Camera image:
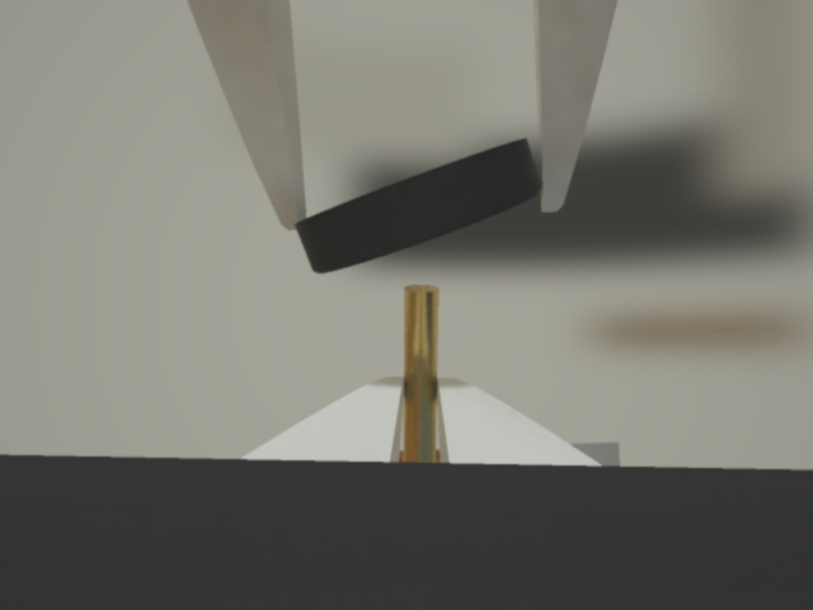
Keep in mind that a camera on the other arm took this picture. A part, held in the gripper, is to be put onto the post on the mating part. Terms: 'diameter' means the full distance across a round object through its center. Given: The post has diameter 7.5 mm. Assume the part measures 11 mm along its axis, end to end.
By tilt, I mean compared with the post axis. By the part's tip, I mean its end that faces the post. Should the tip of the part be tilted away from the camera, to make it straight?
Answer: Yes

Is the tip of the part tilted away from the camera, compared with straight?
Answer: No

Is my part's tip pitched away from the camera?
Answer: No.

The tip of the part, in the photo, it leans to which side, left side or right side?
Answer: right

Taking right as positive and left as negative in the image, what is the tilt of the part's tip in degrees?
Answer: 20°

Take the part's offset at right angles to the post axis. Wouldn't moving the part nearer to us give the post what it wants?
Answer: Yes

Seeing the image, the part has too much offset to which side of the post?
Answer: The right
